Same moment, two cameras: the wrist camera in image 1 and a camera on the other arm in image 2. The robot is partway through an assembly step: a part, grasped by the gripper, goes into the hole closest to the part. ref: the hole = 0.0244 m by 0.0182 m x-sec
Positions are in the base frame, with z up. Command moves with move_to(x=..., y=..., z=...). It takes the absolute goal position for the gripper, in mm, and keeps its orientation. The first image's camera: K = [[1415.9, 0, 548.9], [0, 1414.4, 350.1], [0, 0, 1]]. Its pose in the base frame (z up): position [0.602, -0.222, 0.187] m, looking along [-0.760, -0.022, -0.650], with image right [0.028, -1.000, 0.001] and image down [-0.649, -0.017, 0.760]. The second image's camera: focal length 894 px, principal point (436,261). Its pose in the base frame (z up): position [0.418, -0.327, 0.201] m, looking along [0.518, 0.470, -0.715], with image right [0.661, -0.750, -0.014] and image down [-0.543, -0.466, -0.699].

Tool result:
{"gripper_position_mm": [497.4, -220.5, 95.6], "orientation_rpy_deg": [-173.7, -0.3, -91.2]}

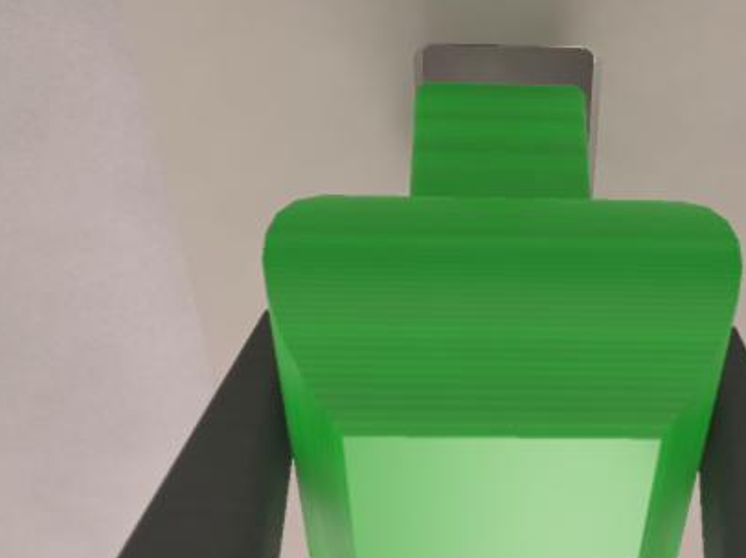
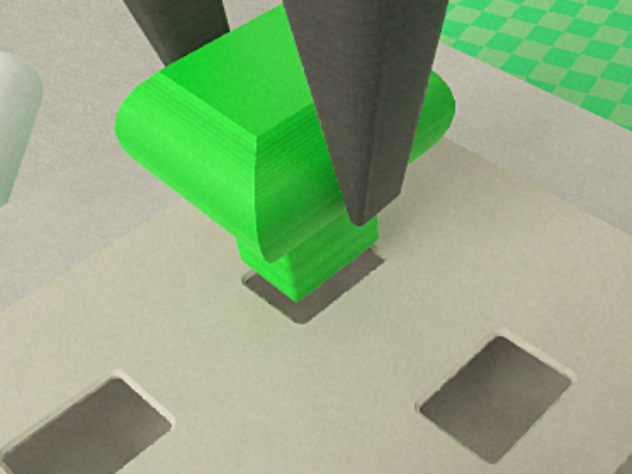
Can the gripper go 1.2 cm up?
move_to(x=497.4, y=-220.5, z=107.6)
